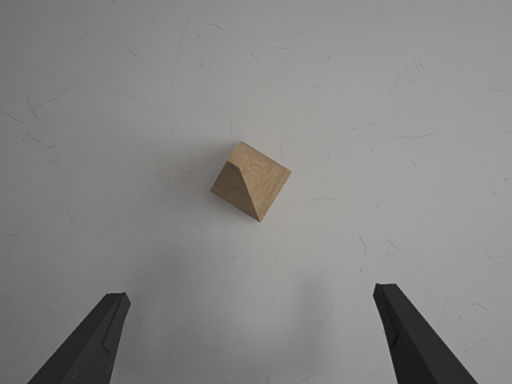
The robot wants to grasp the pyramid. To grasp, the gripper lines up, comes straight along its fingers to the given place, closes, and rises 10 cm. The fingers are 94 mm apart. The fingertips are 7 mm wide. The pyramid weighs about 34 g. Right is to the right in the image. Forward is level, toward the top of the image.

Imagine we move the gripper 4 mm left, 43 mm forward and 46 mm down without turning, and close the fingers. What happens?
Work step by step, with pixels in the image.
Open fingertips: (161, 194) and (334, 186)
Their height above the table: 40 mm
Way in: clear.
The fingers overlap it by 12 mm from their tips.
They meet a corner or a slope.
That's too steep for friction to hold.
Answer: It slips out as the fingers close.

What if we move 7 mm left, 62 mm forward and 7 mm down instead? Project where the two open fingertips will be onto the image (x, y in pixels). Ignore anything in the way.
(123, 143) and (346, 131)

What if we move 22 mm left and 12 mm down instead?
(90, 288) and (309, 281)

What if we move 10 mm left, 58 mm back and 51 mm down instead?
(150, 379) and (324, 375)
